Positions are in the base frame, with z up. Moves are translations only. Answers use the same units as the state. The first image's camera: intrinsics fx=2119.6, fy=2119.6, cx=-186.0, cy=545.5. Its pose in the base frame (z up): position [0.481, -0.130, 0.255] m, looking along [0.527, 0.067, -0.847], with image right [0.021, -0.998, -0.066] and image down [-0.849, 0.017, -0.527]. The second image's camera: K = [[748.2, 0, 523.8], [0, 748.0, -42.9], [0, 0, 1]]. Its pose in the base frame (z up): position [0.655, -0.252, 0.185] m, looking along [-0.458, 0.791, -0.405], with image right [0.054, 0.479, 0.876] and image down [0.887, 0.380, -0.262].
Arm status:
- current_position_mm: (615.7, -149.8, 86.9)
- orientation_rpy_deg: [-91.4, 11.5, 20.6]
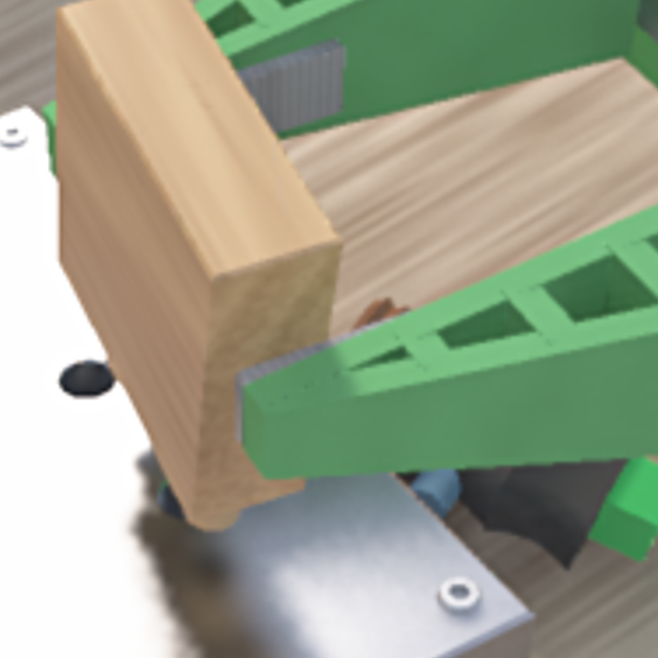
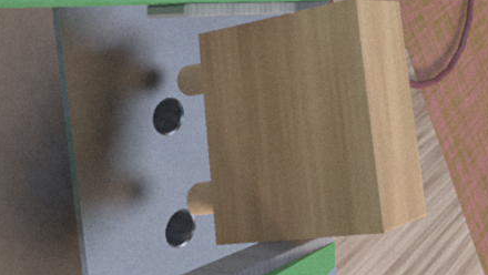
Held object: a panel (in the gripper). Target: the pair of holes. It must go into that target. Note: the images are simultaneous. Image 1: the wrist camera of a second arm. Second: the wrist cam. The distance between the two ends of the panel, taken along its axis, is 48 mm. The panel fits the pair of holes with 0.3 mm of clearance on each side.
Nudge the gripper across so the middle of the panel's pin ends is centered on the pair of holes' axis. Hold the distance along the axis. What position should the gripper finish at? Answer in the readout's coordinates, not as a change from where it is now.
(621.7, -146.4, 85.5)
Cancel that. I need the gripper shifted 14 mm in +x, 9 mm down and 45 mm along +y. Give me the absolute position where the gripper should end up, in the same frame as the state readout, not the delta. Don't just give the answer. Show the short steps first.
Now at (615.7, -149.8, 86.9)
Move by (14.0, 45.0, -9.0)
x: 615.7 + 14.0 = 629.7
y: -149.8 + 45.0 = -104.8
z: 86.9 - 9.0 = 77.9
Answer: (629.7, -104.8, 77.9)
